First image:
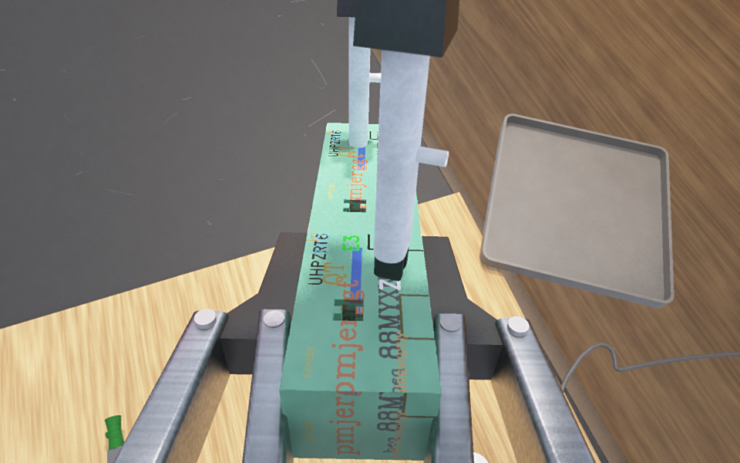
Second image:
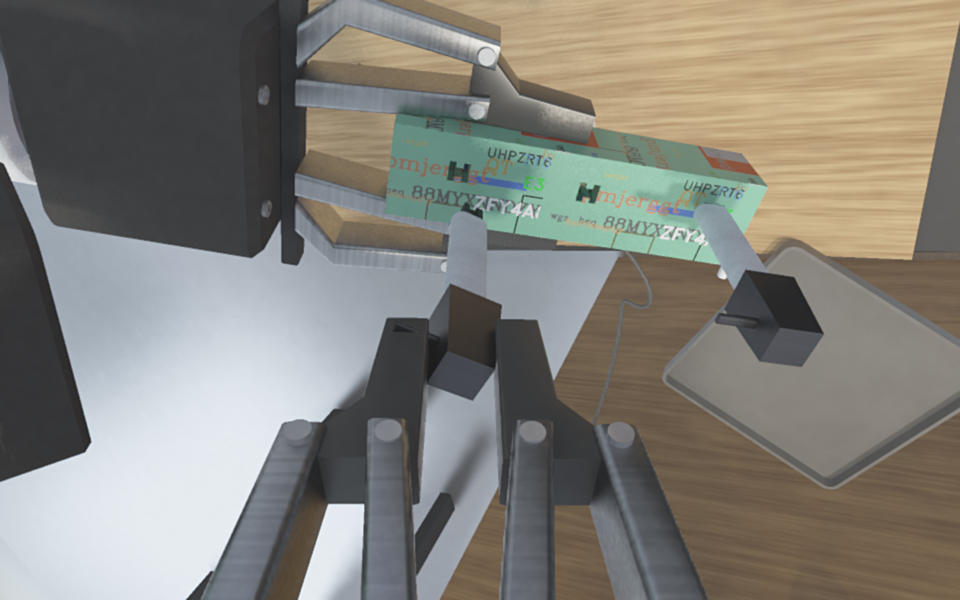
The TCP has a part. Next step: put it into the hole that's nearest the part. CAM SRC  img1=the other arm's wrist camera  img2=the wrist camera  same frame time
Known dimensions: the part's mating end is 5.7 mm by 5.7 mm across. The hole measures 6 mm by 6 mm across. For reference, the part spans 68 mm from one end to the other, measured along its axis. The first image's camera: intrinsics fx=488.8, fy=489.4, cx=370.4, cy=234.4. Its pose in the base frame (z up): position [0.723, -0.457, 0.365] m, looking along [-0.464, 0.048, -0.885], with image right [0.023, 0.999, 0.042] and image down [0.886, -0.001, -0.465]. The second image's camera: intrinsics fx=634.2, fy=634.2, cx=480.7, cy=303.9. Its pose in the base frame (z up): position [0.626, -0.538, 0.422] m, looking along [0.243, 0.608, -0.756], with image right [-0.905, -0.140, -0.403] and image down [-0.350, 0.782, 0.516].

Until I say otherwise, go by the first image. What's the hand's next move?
Turn the part 16 degrees anticlockwise, as seen from its rear end. Shift the part 8.4 mm to the left and 4.8 mm toward the viewer. Then slide it straight in.
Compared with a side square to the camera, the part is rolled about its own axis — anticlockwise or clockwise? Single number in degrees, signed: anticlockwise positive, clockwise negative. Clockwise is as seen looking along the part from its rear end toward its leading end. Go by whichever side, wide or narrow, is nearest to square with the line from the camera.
-12
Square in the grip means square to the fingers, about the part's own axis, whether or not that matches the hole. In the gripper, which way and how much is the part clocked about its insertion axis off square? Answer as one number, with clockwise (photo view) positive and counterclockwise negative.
25°
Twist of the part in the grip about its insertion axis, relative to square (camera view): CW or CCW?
CW
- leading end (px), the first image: x=390, y=271
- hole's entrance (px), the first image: x=348, y=309
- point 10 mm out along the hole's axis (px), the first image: x=348, y=273
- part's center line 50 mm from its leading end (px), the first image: x=409, y=16
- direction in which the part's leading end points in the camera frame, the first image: [-0.03, 0.78, 0.63]
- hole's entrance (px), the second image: x=458, y=172
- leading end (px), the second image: x=469, y=211
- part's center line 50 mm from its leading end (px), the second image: x=463, y=321
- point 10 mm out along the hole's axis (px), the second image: x=458, y=189
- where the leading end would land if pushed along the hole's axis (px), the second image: x=469, y=200
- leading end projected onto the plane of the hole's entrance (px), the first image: x=389, y=294
